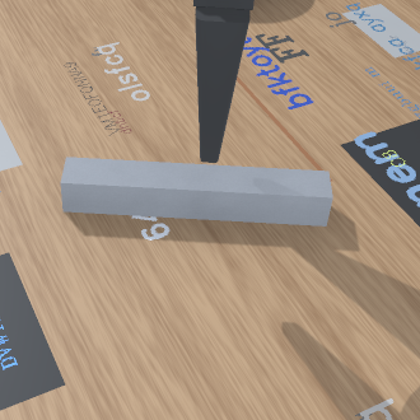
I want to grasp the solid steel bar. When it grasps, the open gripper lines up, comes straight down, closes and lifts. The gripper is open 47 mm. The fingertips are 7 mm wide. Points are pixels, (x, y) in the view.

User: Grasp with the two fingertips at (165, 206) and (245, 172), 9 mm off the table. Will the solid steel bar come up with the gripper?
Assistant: No
